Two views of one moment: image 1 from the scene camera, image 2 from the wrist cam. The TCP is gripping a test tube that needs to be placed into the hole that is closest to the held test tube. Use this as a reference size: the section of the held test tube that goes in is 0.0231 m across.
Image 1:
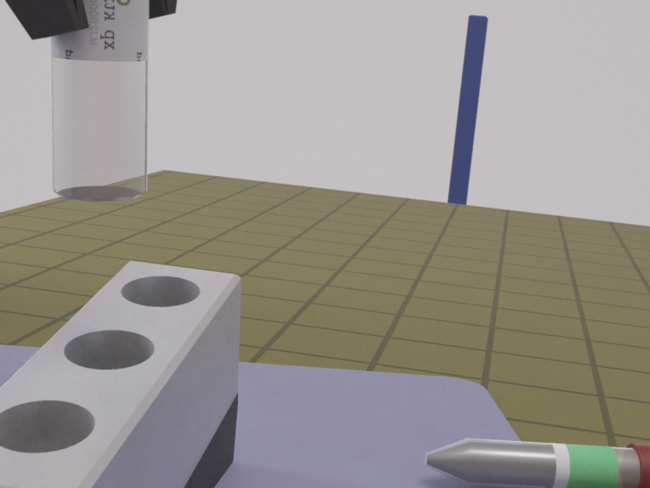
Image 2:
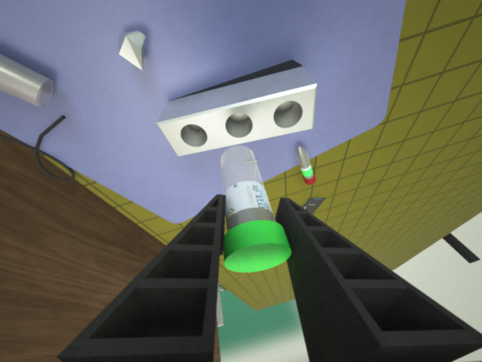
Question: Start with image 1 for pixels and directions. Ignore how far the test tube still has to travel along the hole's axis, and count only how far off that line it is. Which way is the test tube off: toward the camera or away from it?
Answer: Toward the camera, 1 mm.

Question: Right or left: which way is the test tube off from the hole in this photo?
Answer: It's off to the left.

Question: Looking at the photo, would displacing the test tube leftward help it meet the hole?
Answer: No

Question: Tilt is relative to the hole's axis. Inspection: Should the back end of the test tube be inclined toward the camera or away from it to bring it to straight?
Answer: The back end should be inclined 7° toward the camera.
